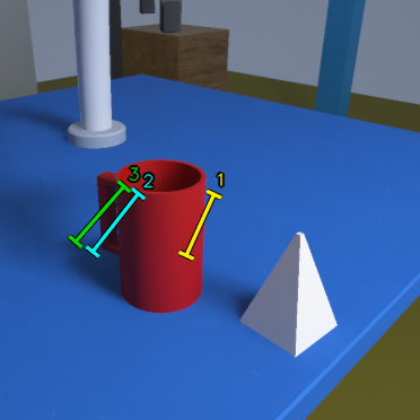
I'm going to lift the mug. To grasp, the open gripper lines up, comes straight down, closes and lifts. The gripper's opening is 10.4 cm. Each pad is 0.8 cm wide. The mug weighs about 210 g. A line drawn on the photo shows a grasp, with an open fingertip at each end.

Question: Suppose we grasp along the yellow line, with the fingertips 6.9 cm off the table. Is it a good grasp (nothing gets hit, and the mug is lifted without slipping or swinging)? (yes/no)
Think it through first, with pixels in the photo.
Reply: Open fingertips: (186, 255) and (214, 194)
Way in: clear.
The fingers overlap it by 3.4 cm from their tips.
They meet a corner or a slope.
That's too steep for friction to hold.
Answer: no
